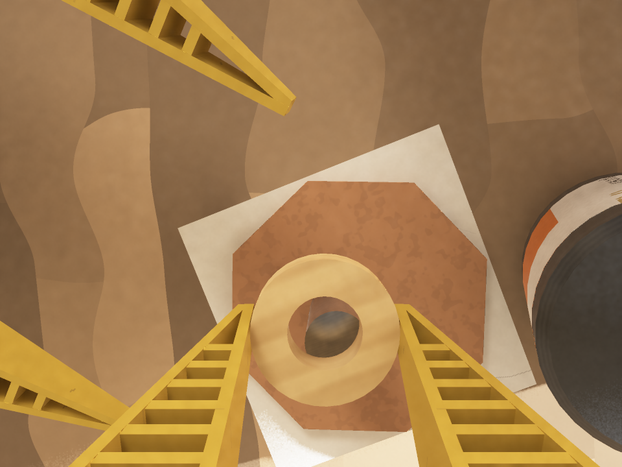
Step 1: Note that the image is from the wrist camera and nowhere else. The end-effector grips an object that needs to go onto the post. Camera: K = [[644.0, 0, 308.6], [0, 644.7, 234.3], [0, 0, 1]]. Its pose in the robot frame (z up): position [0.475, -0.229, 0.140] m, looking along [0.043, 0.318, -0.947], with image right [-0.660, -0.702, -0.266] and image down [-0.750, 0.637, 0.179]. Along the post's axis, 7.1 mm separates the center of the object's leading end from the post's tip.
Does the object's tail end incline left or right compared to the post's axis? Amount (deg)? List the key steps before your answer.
Leading end at [323, 323]
10 mm back along its center line: [325, 337]
If it were straight, that would be at [323, 337]
The difference has a component of 2.2 px right
At about 6.1 px/mm, that's 2.2 / 6.1 = 0.4 mm
Its tail end leans asin(0.4 / 10) = 2° that way, so its leading end points left
Final answer: 2 deg right

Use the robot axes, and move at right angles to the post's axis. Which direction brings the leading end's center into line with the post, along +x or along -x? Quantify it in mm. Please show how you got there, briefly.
Move right ≈ 2.3 mm, along [-0.66, -0.71, -0.23]
Move toward the bottom of the picture ≈ 5.4 mm, along [-0.74, 0.66, 0.09]
x: 2.3 × -0.66 + 5.4 × -0.74 = -5.5 mm
Final answer: 5.5 mm -x

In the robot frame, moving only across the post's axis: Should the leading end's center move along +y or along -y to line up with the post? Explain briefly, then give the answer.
Move right ≈ 2.3 mm, along [-0.66, -0.71, -0.23]
Move toward the bottom of the picture ≈ 5.4 mm, along [-0.74, 0.66, 0.09]
y: 2.3 × -0.71 + 5.4 × 0.66 = 1.9 mm
Final answer: +y

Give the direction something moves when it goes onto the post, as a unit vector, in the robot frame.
[0.09, 0.23, -0.97]

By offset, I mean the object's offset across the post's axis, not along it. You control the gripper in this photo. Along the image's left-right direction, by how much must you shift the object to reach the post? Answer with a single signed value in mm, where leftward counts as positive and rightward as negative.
-2.3 mm

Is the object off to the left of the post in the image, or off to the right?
It's off to the left.

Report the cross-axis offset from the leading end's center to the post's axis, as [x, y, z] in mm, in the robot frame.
[-5.5, 1.9, 0.0]

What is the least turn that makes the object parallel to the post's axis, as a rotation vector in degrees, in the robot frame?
[-1, 2, 0]

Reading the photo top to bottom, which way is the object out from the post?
Toward the top
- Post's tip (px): [336, 342]
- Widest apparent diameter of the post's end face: 64 px
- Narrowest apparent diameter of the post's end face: 62 px
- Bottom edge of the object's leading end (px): [323, 391]
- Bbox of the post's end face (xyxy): [304, 311, 368, 373]
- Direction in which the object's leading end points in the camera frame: [0.00, -0.10, 0.99]
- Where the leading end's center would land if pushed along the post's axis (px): [324, 314]
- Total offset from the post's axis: 5.9 mm
